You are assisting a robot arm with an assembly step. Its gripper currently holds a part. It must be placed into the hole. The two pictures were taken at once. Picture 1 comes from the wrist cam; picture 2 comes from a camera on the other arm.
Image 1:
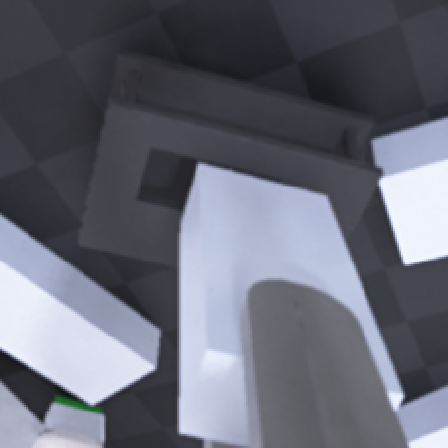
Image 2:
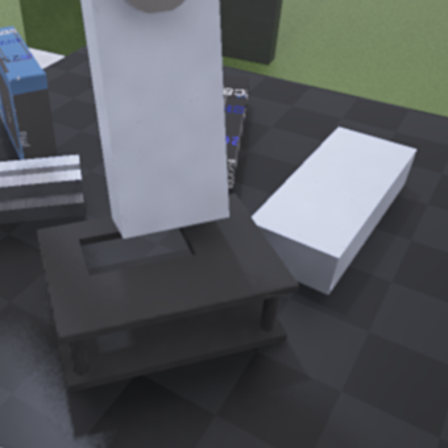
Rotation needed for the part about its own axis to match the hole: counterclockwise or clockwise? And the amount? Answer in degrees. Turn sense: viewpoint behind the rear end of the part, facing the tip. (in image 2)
0 degrees

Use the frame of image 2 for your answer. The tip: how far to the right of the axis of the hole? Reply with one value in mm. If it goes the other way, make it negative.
12

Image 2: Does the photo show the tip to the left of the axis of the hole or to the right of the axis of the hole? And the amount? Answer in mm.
Right, 12 mm

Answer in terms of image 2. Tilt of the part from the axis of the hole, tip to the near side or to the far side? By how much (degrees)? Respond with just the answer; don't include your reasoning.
Near side, 16 degrees

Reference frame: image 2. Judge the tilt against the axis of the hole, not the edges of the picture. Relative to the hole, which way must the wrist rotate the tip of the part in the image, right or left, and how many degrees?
Left, 5 degrees

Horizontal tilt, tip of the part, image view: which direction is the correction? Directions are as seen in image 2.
Left

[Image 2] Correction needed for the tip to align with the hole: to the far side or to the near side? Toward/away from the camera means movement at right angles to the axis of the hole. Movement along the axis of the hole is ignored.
Near side

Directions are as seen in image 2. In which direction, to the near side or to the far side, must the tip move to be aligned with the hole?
Near side
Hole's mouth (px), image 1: (206, 190)
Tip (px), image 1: (252, 210)
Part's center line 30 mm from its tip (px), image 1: (261, 260)
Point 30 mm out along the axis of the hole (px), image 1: (201, 263)
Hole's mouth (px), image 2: (136, 246)
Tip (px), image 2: (169, 217)
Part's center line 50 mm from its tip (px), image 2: (154, 69)
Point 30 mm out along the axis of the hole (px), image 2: (133, 174)
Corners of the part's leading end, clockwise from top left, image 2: (112, 218), (209, 199), (229, 216), (124, 238)
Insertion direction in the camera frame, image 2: [0.03, 0.75, 0.66]
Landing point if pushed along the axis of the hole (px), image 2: (168, 234)
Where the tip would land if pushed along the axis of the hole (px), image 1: (252, 193)
